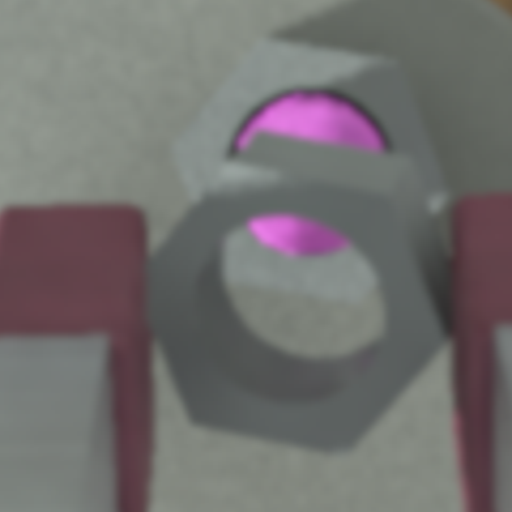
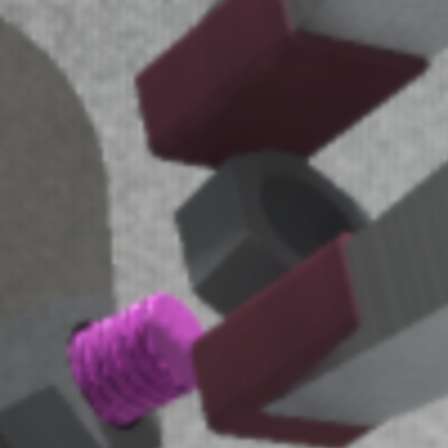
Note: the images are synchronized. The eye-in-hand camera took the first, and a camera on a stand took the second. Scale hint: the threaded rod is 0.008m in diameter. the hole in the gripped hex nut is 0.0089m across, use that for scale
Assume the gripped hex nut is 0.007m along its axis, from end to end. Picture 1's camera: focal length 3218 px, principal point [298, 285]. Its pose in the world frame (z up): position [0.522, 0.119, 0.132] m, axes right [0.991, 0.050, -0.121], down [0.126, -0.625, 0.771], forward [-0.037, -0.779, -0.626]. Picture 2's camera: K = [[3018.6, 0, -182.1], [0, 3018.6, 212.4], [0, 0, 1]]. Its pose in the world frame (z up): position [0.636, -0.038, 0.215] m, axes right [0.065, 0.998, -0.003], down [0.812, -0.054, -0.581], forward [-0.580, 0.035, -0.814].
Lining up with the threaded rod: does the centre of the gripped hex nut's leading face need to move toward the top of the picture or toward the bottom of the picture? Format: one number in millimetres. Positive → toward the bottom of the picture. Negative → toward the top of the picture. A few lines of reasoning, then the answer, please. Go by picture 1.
Leading end at [314, 268], threaded rod at [311, 178]
Gap along the axis ≈ 9.1 mm
Pushed straight on, it lands at [313, 254]
Its miss has a component of 75.4 px toward the bottom of the picture
Scale that way ≈ 19.87 px/mm
Offset = 75.4 / 19.87 = 3.8 mm
So: -3.8

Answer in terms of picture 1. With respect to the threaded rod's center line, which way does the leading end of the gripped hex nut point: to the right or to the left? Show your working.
Leading end at [314, 268]
10 mm back along its center line: [274, 333]
If it were straight, that would be at [316, 286]
The difference has a component of 42.3 px to the left
At about 22.5 px/mm, that's 42.3 / 22.5 = 1.9 mm
Its tail end leans asin(1.9 / 10) = 11° that way, so its leading end points to the right
So: right

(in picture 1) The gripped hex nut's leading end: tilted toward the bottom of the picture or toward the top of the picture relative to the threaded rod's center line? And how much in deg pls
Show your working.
Leading end at [314, 268]
10 mm back along its center line: [274, 333]
If it were straight, that would be at [316, 286]
The difference has a component of 47.6 px toward the bottom of the picture
At about 22.4 px/mm, that's 47.6 / 22.4 = 2.1 mm
Its tail end leans asin(2.1 / 10) = 12° that way, so its leading end points toward the top of the picture
So: up, 12°
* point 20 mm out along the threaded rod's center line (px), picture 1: [314, 202]
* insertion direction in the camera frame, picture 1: [0.00, -0.08, 1.00]
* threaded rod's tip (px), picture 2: [181, 339]
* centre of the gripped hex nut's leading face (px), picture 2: [250, 280]
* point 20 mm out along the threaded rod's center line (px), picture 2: [406, 233]
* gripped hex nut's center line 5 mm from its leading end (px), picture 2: [294, 238]
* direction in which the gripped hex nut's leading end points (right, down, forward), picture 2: [-0.53, 0.61, 0.60]
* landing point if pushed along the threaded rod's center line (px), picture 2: [150, 328]
